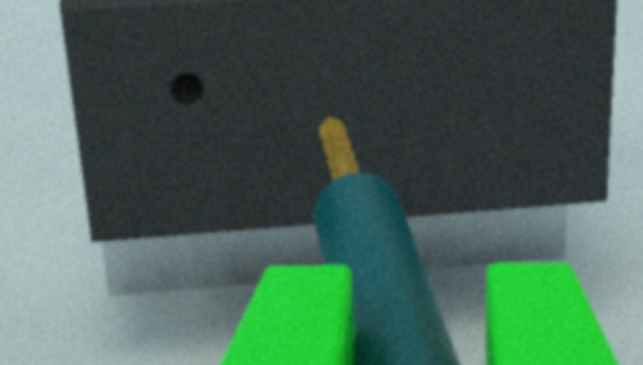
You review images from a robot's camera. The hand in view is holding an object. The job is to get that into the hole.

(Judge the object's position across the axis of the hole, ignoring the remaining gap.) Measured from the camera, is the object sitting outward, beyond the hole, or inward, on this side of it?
Outward

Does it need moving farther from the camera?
No.

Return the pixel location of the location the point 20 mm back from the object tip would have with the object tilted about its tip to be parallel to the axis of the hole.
x=352, y=195

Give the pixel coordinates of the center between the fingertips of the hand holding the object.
x=420, y=352

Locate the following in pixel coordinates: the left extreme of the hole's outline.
x=170, y=92

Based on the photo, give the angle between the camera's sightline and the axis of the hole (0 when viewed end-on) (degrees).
18.9

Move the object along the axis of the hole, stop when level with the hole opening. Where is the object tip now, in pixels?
x=323, y=101

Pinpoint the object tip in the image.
x=328, y=117

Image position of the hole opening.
x=187, y=89

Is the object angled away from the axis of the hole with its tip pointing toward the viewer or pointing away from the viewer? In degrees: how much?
0.1 degrees away

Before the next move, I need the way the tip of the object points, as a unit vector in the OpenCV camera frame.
[-0.16, -0.46, 0.87]

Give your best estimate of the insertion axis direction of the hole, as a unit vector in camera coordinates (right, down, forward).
[-0.16, -0.46, 0.87]

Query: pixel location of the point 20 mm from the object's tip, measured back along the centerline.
x=352, y=195
